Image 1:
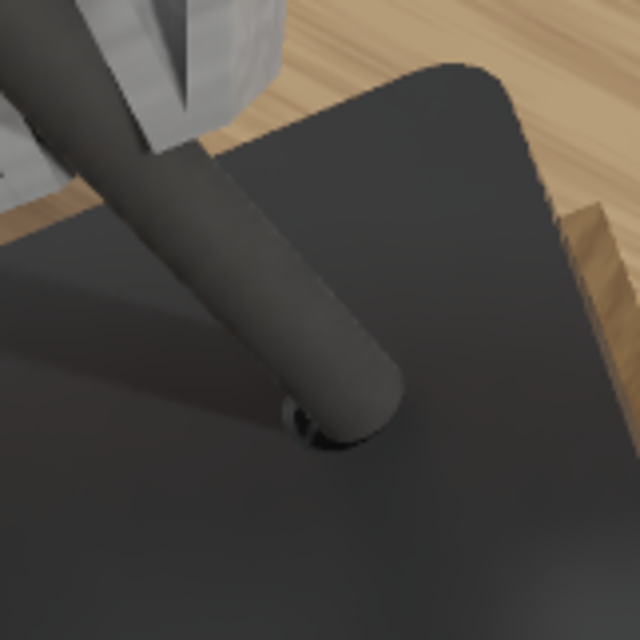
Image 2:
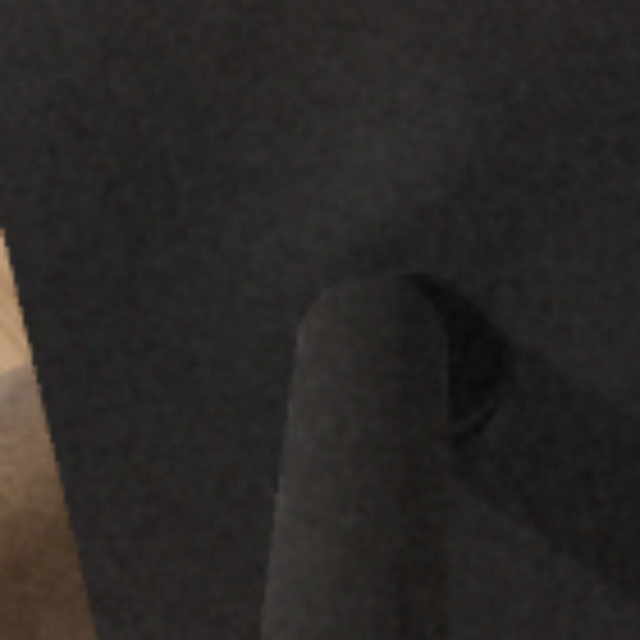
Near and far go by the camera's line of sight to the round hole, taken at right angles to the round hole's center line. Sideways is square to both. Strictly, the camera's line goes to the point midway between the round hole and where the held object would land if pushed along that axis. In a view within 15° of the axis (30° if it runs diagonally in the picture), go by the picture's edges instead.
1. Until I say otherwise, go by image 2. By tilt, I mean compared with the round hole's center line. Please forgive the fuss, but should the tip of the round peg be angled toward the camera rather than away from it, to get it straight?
Yes
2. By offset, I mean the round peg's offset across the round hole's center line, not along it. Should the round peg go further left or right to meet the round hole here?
right
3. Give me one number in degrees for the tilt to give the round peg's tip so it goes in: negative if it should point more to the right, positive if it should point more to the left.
-10°
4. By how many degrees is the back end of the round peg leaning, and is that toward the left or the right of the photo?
10°, toward the right.
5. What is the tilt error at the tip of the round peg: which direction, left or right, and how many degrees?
Left, 10°
